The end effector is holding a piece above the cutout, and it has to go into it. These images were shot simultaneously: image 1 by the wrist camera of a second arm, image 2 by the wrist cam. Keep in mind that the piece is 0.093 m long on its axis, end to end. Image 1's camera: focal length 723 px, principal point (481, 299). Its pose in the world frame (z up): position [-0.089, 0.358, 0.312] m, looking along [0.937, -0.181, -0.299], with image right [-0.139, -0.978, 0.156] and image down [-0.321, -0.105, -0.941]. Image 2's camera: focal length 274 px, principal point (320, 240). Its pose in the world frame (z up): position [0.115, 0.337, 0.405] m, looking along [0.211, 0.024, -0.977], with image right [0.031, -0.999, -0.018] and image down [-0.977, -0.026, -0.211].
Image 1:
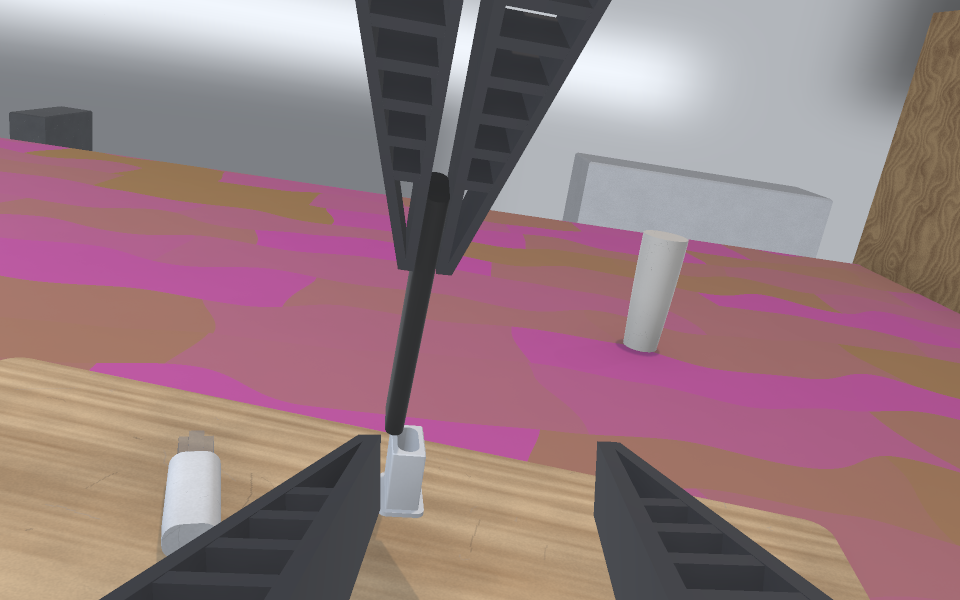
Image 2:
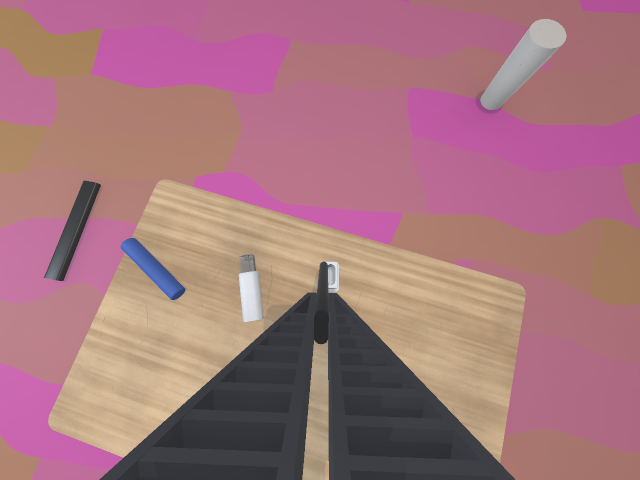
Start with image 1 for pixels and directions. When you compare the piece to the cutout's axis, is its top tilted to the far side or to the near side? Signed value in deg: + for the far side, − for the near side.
-21

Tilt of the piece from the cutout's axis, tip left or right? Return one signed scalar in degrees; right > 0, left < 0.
-2
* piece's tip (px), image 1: (394, 417)
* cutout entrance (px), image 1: (408, 439)
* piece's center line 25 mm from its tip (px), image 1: (404, 366)
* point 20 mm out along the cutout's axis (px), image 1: (415, 387)
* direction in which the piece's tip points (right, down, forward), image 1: [-0.20, 0.77, 0.61]
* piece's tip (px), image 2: (323, 271)
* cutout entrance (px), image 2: (330, 274)
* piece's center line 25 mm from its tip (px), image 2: (323, 281)
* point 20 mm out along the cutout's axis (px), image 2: (331, 272)
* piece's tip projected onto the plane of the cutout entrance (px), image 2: (323, 272)
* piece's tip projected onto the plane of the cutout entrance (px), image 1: (392, 435)

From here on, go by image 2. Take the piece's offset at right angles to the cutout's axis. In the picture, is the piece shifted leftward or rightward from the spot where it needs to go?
It's shifted leftward.

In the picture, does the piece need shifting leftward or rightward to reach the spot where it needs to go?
It needs shifting rightward.

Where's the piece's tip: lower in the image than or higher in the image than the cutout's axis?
higher

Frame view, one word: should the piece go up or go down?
down
